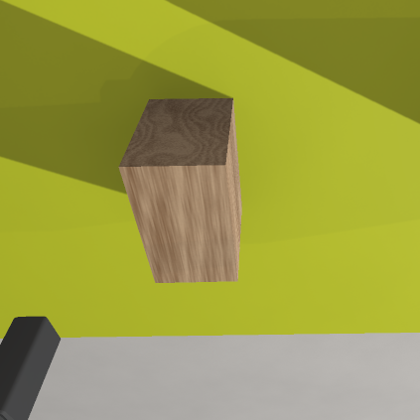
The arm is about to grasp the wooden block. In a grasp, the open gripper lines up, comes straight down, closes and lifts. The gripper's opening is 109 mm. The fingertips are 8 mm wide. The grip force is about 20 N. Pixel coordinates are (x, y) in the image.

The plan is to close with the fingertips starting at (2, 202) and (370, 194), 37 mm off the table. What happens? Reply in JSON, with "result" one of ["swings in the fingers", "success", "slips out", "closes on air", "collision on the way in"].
{"result": "success"}
